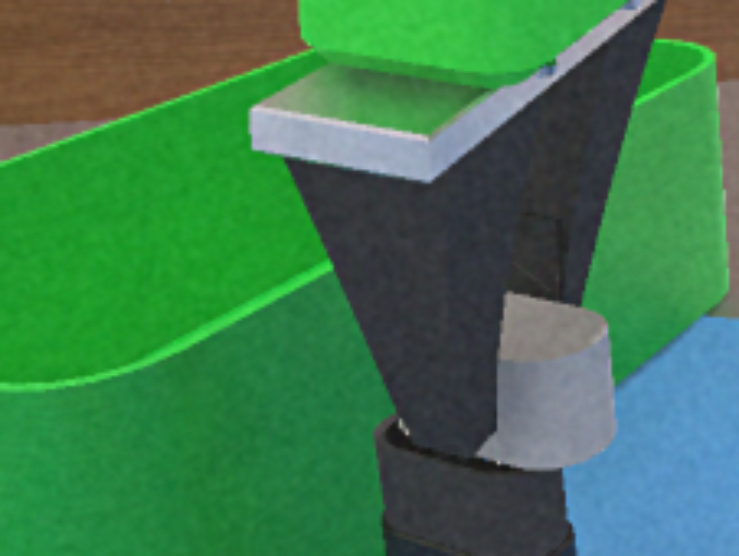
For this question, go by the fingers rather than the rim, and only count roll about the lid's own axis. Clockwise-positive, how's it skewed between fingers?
+14°
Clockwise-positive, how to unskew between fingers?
-14°
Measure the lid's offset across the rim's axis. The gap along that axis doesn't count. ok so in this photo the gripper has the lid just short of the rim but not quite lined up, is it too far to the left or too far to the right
too far to the right
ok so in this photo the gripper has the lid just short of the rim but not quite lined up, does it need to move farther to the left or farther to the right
farther to the left
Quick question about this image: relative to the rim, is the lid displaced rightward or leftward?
It's displaced rightward.
